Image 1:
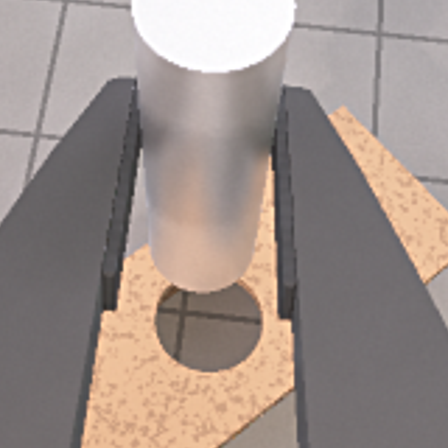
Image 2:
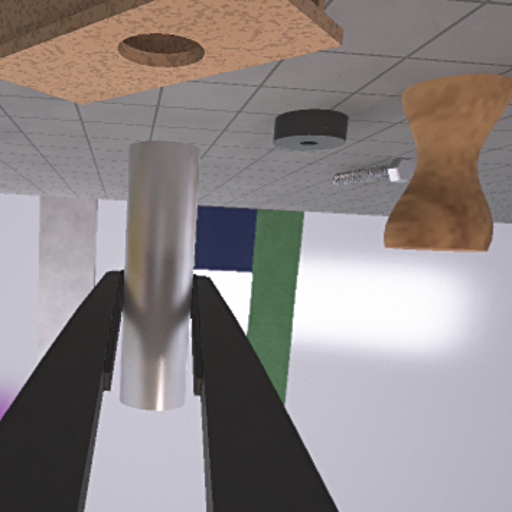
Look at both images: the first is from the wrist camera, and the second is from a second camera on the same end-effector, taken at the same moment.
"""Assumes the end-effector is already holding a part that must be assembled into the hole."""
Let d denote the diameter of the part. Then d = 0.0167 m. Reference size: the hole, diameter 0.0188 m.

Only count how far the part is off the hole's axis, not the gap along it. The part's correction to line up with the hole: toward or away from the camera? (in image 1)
Toward

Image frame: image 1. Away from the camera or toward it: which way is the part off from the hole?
away

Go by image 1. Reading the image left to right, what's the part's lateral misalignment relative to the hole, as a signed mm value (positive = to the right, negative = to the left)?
-2 mm

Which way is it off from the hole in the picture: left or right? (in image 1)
Left

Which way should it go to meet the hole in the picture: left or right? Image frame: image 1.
Right
